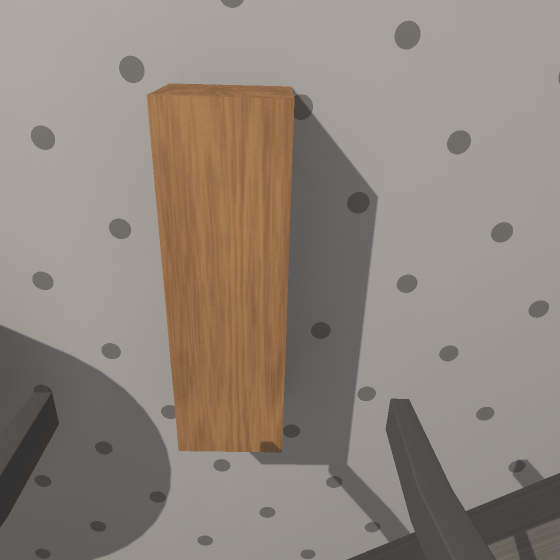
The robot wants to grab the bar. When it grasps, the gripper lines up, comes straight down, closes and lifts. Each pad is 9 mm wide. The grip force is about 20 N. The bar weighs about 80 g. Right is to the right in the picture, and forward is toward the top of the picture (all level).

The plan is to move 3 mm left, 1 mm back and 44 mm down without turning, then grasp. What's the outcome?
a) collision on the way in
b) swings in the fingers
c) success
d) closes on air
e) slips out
d

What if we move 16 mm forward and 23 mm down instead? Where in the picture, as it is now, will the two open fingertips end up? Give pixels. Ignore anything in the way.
(79, 296) and (375, 302)

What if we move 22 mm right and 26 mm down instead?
(176, 342) and (449, 347)
